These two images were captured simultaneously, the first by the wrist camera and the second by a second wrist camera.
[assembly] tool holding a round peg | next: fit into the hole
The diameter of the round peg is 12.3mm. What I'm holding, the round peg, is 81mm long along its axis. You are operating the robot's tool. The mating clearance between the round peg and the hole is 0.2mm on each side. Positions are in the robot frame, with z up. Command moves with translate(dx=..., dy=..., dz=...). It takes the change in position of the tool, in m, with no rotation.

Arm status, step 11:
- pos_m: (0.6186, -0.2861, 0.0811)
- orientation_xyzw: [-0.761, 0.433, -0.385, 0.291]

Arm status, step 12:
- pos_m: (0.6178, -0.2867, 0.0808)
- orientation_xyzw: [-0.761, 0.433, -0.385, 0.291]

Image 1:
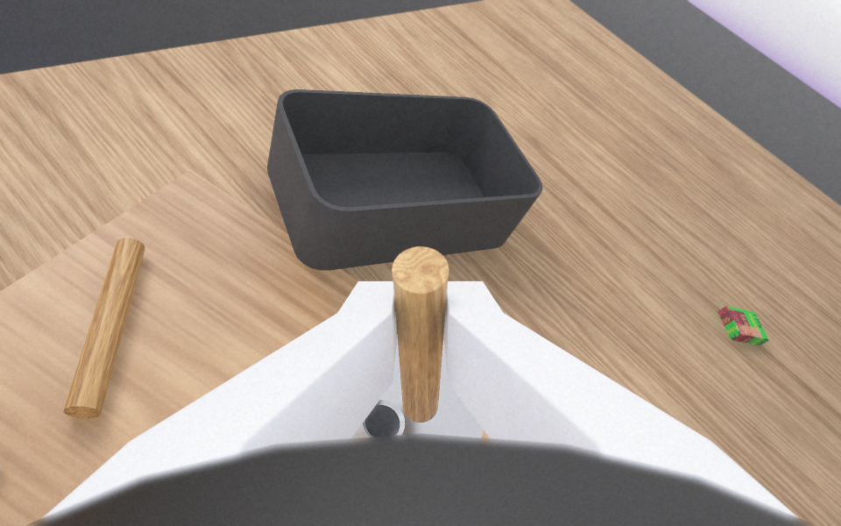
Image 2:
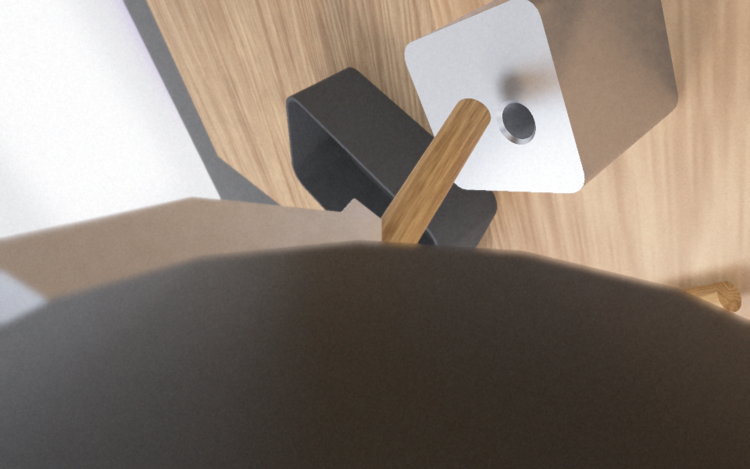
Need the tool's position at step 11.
(0.6186, -0.2861, 0.0811)
